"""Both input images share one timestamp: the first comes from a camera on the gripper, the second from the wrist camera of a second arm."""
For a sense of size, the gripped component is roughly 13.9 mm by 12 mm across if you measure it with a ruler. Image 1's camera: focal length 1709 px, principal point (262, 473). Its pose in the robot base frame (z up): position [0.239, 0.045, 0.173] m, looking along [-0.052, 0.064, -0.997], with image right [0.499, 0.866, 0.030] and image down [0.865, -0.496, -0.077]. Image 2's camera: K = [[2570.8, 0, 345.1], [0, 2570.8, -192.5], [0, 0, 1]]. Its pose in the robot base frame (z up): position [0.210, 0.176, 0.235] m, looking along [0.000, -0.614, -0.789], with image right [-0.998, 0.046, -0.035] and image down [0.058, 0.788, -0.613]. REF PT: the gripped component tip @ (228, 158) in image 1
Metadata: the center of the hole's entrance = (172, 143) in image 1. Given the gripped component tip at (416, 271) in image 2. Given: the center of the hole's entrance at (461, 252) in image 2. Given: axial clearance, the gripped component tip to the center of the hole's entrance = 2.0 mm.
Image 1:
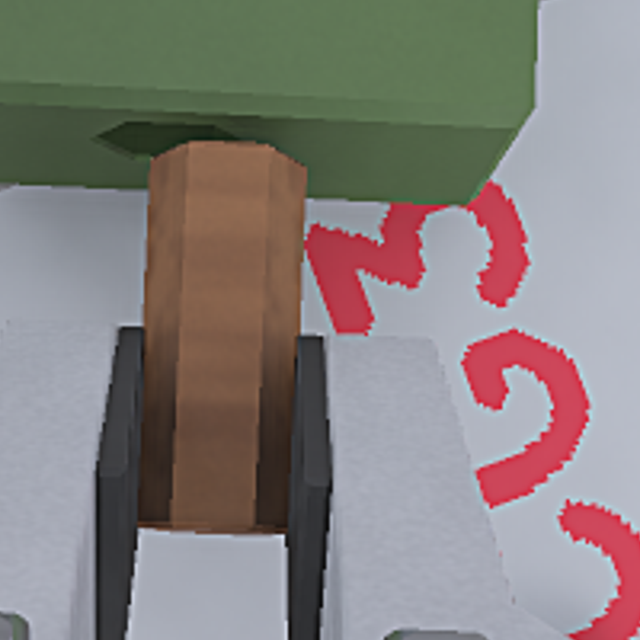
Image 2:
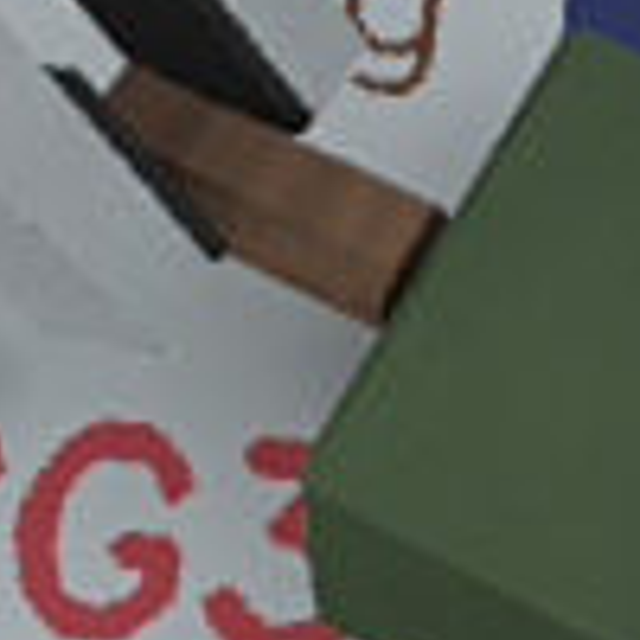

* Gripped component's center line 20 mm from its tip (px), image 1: (218, 383)
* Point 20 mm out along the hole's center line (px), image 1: (162, 363)
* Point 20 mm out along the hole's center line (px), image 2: (276, 162)
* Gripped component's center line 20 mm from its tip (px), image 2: (228, 178)
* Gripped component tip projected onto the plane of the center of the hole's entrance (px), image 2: (435, 280)
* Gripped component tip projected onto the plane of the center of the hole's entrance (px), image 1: (229, 137)
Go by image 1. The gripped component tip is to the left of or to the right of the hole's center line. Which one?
Right
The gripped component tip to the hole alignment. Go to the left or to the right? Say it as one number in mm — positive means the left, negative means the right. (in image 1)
5.1
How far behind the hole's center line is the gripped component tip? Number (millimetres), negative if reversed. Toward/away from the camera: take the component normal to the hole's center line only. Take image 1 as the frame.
-3.2
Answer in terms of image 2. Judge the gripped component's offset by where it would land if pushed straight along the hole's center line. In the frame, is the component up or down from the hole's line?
It's down from the line in the frame.
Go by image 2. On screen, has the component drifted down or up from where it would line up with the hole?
Down
